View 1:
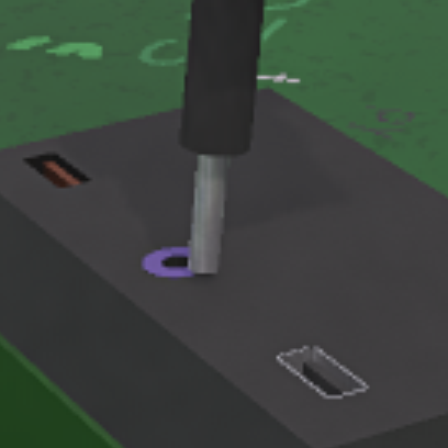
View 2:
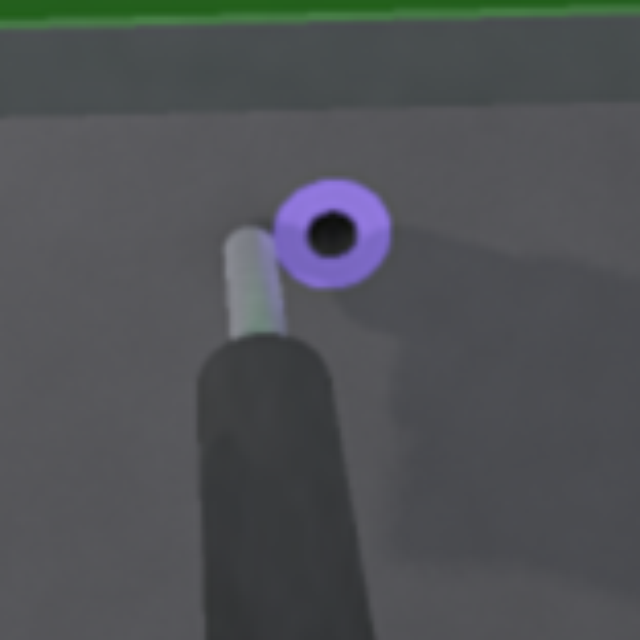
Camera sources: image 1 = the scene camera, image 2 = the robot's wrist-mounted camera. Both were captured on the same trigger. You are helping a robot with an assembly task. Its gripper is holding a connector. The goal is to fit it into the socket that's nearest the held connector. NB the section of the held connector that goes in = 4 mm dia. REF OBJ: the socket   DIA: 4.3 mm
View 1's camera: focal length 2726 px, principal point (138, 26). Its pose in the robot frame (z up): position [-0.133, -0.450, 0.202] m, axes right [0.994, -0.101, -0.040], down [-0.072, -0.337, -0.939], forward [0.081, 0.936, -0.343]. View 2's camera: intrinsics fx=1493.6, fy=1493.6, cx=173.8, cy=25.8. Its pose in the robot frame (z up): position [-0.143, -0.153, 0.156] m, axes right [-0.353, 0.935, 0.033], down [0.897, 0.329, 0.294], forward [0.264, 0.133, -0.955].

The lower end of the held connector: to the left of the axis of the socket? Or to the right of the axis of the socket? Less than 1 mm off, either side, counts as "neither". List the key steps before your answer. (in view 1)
Tip at (202, 272), socket at (177, 262)
Gap along the axis ≈ 1.3 mm
Pushed straight in, it lands at (202, 280)
Its miss has a component of 24.3 px right
Scale that way ≈ 7.53 px/mm
Offset = 24.3 / 7.53 = 3.2 mm
Answer: Right
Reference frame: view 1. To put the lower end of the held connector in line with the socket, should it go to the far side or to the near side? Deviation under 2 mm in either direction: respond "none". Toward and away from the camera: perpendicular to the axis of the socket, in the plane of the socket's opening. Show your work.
View 1: tip at (202, 272), socket at (177, 262)
View 2: tip at (249, 245), socket at (331, 234)
Let g be the gap along the axis, d the offset away from view 1's camera, and s the offset to the right in view 1
s ≈ 3.2 mm
In view 1 it looks -1.4 mm out along the axis: 0.91 g + 0.42 d = -1.4
In view 2 it looks -6.5 mm across the axis (right is positive): 0.72 d - 0.7 s = -6.5
Solving: g = 1.2 mm, d = -5.9 mm
Answer: Far side
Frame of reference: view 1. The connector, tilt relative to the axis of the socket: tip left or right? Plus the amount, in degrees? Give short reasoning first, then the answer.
Tip at (202, 272)
30 mm back along its center line: (223, 56)
If it were straight, that would be at (195, 58)
The difference has a component of 28.1 px right
At about 7.82 px/mm, that's 28.1 / 7.82 = 3.6 mm
Its rear end leans asin(3.6 / 30) = 7° that way, so its tip points left
Answer: Left, 7°
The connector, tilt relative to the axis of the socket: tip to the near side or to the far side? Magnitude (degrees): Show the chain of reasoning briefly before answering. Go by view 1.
If it were straight, the connector would be seen about 65° from end-on
It's seen about 67° from end-on
Its rear end leans 67 - 65 = 2° to the far side, so its tip points to the near side
Answer: Near side, 2°
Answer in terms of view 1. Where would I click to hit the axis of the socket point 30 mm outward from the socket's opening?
(169, 52)
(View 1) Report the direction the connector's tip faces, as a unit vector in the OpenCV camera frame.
[-0.08, 0.95, 0.31]
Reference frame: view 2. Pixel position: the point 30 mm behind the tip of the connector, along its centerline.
(276, 512)
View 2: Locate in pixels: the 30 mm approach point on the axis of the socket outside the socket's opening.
(397, 444)
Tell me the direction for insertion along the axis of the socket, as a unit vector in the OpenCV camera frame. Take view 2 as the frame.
[-0.03, -0.29, 0.96]
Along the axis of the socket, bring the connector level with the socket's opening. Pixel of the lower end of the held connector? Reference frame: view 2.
(248, 238)
